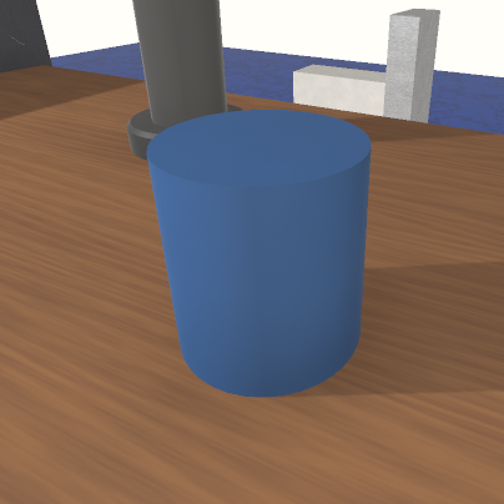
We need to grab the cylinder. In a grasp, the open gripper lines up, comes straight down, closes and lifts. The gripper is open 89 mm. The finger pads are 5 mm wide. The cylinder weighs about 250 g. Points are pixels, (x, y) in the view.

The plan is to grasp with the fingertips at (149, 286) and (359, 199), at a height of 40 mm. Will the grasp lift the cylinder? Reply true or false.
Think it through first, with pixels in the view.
Way in: clear.
The fingers overlap it by 36 mm from their tips.
Width at the pads: 68 mm
Once gripped, the pads press on it head-on.
Weight: about 250 g
Center of mass: (267, 242), 1 mm horizontally from the middle of where it's gripped
The pads can hold that.
Answer: true
